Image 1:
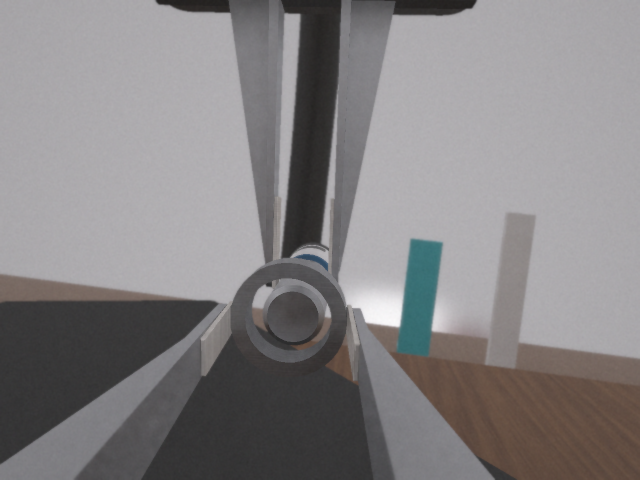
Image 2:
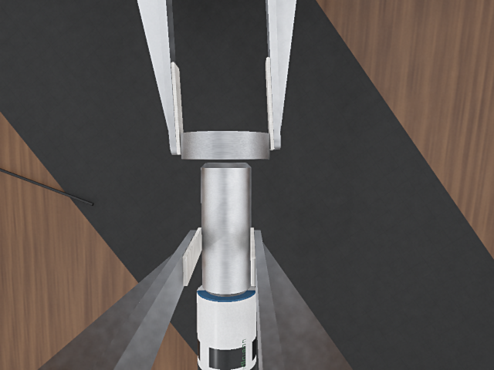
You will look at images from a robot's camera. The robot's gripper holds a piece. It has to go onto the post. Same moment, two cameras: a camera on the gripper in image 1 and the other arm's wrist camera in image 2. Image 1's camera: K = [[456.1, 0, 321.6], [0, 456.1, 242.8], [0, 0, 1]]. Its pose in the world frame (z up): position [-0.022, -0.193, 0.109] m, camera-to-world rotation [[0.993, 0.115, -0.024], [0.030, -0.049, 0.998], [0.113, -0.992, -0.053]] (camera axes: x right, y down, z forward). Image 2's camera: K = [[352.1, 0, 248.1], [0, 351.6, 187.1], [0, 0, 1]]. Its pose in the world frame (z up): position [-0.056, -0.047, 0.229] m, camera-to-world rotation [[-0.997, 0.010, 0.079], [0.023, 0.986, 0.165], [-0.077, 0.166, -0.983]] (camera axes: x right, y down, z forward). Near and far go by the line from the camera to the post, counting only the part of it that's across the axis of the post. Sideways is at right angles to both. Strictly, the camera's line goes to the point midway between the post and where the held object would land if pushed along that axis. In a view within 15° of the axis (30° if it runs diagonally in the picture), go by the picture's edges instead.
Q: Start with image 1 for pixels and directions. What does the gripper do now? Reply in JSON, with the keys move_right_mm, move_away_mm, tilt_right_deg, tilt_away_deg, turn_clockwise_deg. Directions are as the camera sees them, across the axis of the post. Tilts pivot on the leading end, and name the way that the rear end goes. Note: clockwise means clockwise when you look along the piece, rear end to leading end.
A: {"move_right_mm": 0.9, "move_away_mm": 2.2, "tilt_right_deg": 0, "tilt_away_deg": 0, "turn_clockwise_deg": 0}
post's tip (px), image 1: (292, 316)
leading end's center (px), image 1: (292, 311)
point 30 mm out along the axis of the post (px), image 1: (280, 346)
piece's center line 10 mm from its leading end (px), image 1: (288, 320)
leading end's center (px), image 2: (225, 159)
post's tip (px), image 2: (226, 162)
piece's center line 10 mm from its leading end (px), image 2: (225, 136)
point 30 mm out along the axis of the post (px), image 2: (225, 94)
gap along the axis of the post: 1.7 mm
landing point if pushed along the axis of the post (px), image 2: (225, 163)
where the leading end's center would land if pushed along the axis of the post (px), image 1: (292, 310)
